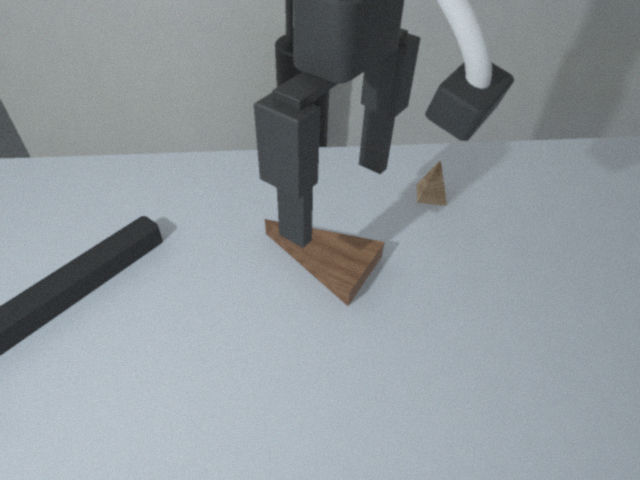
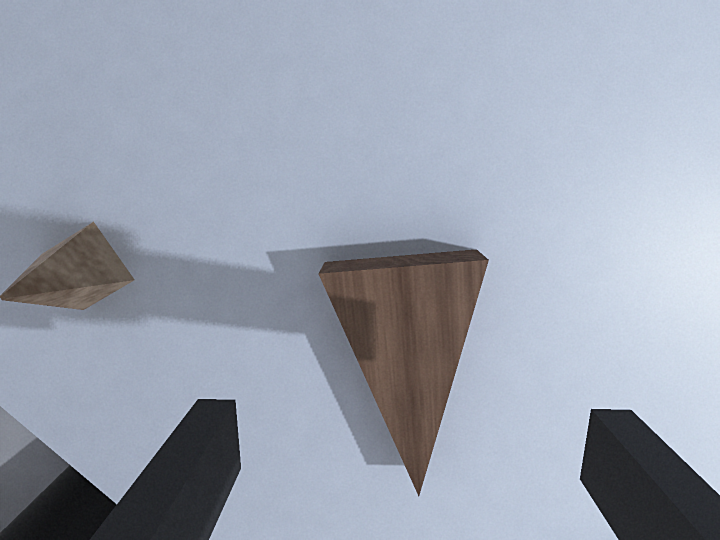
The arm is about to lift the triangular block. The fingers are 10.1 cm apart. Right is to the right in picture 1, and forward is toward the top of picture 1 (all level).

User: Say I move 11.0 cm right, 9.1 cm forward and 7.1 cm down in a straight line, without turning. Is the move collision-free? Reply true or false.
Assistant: false
